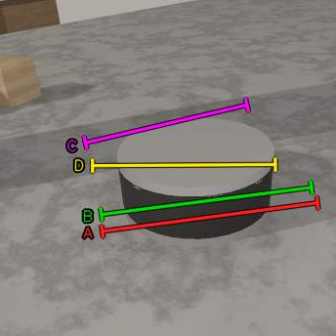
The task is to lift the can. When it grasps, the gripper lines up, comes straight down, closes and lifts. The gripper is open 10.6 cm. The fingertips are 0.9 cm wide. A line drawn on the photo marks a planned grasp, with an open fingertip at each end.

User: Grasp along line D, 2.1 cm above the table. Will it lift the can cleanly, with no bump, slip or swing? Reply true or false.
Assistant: true
